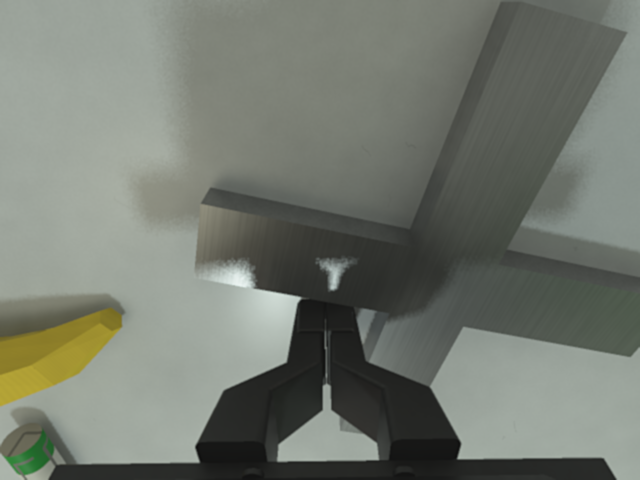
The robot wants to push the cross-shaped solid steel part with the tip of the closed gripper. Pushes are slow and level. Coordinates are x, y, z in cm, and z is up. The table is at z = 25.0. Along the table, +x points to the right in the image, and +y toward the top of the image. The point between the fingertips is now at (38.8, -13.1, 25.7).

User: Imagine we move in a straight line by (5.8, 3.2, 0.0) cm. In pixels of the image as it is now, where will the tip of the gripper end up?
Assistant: (507, 252)

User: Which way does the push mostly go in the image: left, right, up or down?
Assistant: right

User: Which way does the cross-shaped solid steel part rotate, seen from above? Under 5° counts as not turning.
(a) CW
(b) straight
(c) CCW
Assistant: b

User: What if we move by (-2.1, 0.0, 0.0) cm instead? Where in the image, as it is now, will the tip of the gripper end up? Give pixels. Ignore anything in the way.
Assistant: (266, 326)

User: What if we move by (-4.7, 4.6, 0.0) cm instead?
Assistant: (173, 214)

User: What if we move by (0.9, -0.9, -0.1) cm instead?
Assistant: (348, 341)

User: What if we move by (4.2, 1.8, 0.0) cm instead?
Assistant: (448, 287)

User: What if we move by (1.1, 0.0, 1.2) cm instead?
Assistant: (359, 352)
